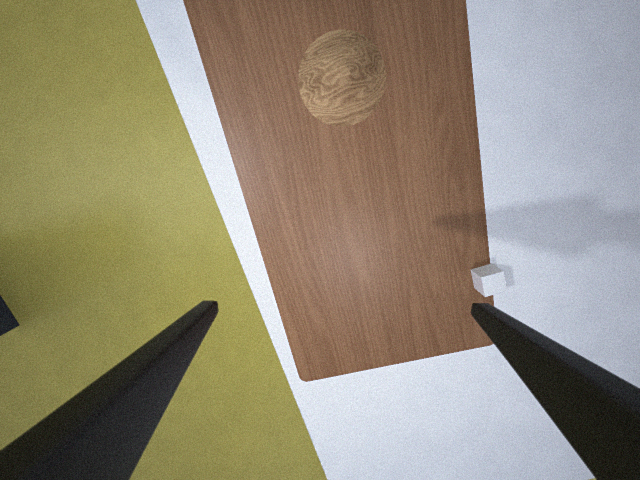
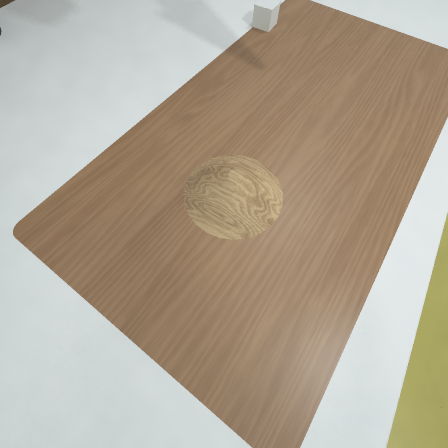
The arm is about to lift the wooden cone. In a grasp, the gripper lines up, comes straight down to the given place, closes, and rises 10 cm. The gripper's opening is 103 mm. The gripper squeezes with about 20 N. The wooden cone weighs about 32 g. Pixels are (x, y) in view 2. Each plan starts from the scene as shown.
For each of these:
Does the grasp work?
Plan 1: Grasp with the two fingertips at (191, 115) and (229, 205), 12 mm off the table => No
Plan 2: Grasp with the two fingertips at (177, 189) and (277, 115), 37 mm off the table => No
